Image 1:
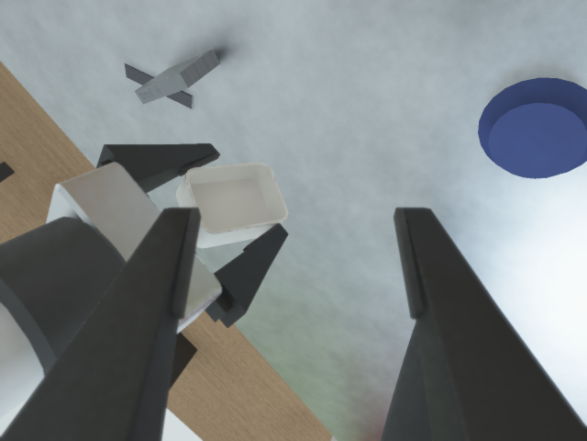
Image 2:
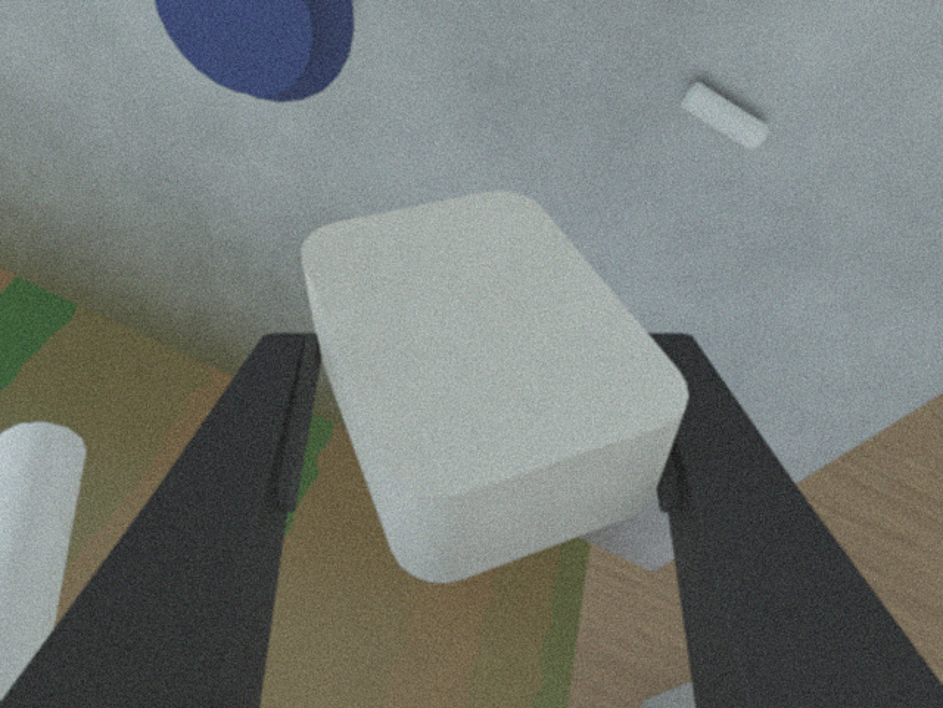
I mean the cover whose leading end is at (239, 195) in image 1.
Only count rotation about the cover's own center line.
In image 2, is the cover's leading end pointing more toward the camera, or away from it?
Away
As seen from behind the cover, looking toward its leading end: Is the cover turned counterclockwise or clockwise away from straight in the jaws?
Counterclockwise
